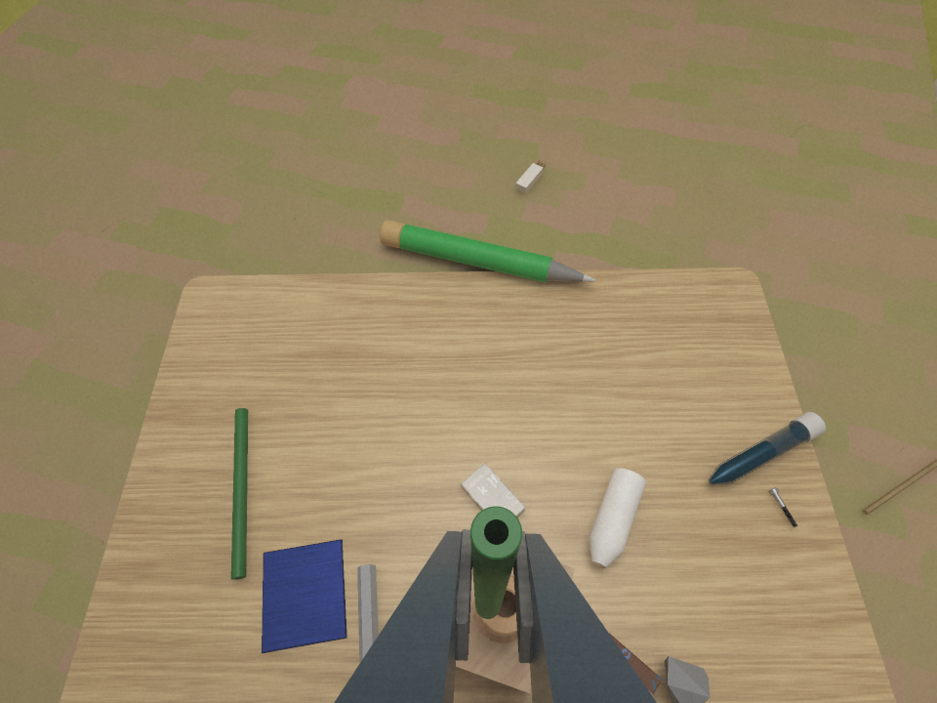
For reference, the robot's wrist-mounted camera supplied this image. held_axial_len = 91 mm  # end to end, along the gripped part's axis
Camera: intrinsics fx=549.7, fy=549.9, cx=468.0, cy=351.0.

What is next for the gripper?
Move the gripped part 6 mm right and 2 mm up in the image. Then slide it straight in.

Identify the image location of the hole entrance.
(505, 603)

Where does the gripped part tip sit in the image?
(487, 605)

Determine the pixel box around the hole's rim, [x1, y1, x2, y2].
[492, 590, 517, 617]

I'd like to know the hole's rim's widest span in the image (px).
28 px

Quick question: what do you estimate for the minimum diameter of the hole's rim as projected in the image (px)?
25 px

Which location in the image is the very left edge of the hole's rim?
(492, 603)

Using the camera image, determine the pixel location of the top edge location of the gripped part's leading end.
(487, 591)

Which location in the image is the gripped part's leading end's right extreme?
(500, 605)

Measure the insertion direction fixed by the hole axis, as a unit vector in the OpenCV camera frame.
[0.02, 0.48, 0.87]

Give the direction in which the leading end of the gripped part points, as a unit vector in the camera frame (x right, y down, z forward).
[0.02, 0.51, 0.86]

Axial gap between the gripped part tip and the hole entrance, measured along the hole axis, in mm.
Can't tell exactly when looking along the axis: probably 9 to 29 mm. A side view would help.

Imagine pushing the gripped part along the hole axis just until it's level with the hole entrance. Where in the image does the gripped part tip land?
(486, 611)

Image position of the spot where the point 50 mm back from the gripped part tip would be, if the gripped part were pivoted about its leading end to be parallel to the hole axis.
(491, 584)
